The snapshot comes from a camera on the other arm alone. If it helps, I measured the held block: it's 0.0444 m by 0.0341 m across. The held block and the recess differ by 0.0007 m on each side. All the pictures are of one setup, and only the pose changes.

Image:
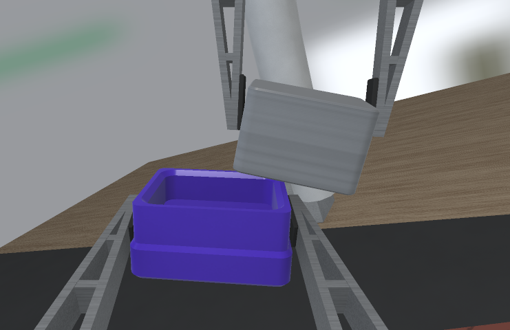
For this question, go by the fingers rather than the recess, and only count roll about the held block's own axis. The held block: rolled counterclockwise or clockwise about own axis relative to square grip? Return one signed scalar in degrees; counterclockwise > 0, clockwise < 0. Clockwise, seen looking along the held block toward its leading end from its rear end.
0
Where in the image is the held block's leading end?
(291, 169)
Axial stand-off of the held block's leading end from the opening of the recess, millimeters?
5 mm

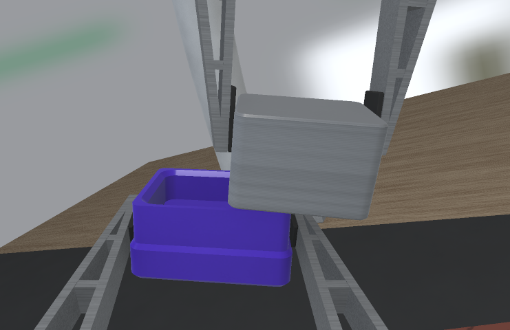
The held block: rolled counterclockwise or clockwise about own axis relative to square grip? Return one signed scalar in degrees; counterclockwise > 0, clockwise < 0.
-11
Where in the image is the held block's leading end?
(292, 192)
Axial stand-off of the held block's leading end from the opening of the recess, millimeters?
2 mm

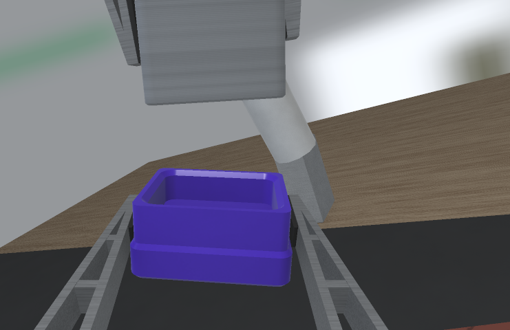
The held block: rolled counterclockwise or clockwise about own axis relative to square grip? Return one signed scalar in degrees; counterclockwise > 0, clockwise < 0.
9
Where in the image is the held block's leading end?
(213, 97)
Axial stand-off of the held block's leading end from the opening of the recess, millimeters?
34 mm

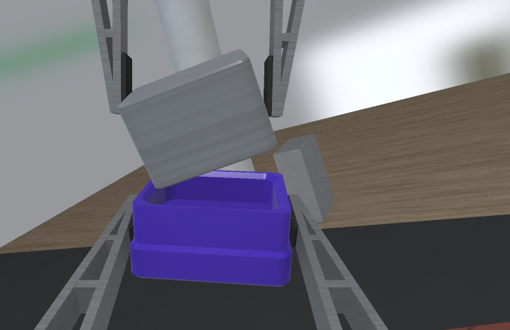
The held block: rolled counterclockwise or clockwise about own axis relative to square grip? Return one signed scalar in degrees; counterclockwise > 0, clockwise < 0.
1
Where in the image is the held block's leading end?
(215, 153)
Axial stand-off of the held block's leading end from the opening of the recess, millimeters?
13 mm

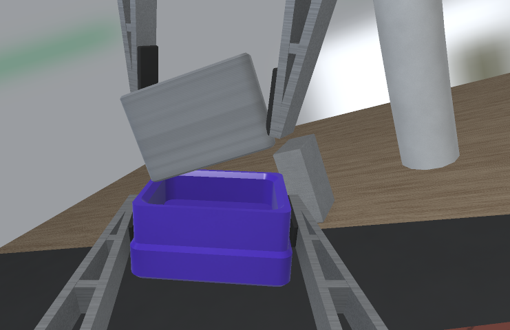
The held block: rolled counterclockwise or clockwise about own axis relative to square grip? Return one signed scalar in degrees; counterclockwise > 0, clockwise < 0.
31
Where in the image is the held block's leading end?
(216, 154)
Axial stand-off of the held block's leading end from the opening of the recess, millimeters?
13 mm

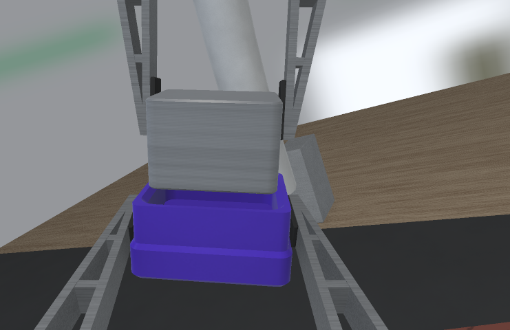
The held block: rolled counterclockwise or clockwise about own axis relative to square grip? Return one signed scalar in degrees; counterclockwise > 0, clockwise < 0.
0
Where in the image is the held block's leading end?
(215, 176)
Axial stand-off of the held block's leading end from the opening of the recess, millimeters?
4 mm
